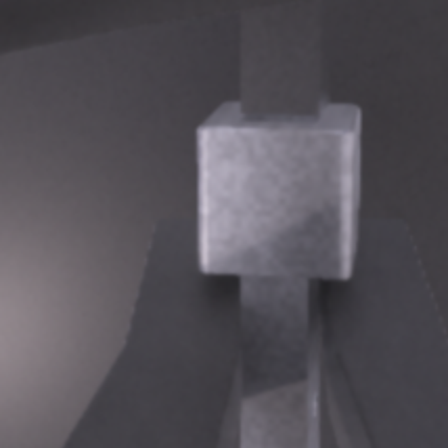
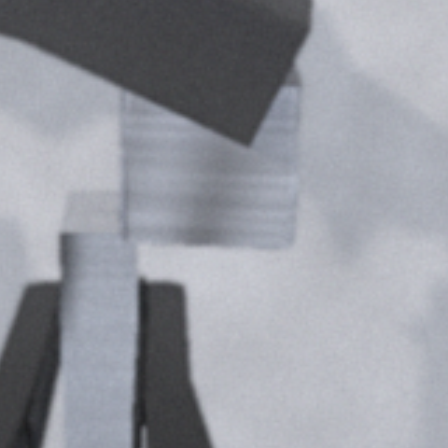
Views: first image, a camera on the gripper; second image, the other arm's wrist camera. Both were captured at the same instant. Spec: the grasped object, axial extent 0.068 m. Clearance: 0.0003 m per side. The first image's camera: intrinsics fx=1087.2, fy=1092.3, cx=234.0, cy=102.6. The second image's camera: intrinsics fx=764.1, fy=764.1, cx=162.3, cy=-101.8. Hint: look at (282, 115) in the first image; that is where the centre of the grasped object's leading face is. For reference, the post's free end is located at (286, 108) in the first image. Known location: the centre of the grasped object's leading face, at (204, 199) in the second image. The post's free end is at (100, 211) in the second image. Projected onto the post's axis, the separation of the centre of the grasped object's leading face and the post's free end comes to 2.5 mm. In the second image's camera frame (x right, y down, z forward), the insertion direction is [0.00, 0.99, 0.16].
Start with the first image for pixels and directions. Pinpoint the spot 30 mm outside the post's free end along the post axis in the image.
(283, 399)
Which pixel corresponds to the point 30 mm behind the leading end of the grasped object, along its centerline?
(282, 378)
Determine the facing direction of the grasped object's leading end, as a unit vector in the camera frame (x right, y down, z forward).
[-0.01, -0.99, -0.17]
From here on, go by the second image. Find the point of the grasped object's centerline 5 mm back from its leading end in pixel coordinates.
(206, 152)
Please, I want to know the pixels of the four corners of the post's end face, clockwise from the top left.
(68, 191), (138, 191), (136, 233), (58, 233)
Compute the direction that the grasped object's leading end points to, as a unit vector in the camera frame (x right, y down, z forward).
[-0.02, 0.99, 0.16]
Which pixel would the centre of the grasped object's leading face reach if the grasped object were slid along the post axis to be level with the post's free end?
(204, 222)
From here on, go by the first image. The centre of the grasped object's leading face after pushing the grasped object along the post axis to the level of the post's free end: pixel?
(282, 92)
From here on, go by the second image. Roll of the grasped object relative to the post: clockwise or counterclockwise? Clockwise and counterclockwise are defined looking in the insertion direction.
clockwise
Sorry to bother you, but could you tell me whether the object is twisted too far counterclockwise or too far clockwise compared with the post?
Clockwise
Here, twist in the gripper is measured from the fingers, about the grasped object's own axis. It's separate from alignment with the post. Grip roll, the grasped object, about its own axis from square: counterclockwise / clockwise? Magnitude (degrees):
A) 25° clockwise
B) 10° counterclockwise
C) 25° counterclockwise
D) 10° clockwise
B
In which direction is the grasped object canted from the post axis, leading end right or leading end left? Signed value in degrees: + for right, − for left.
-1
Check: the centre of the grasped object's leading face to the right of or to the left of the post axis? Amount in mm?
right, 10.5 mm
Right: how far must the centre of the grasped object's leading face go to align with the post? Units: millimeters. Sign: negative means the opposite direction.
-10.5
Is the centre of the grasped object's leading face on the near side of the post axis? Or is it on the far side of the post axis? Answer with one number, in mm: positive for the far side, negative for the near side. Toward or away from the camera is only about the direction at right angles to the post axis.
-2.3
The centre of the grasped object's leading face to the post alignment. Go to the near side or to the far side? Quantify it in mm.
far side, 2.3 mm
